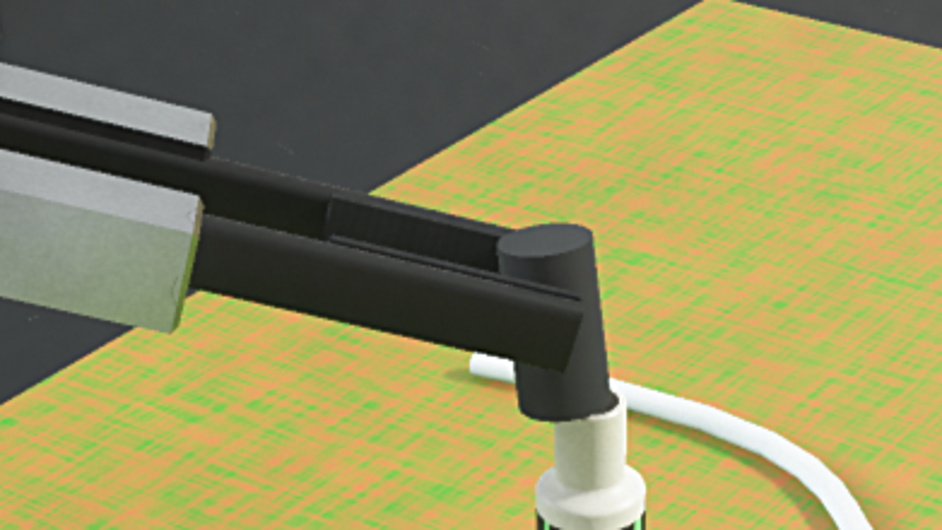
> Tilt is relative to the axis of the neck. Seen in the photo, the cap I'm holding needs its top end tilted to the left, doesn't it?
No
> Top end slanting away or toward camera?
away
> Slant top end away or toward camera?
toward
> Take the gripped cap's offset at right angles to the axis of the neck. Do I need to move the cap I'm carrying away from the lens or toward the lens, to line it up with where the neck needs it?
I need to move it away from the lens.
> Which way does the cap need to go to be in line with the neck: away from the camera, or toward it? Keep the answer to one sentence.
It needs to go away from the camera.
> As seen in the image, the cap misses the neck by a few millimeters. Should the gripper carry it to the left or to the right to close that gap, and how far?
To the right, 4 mm
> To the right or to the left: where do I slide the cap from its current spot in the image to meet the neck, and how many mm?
To the right, 4 mm
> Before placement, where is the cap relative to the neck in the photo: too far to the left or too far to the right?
It's too far to the left.
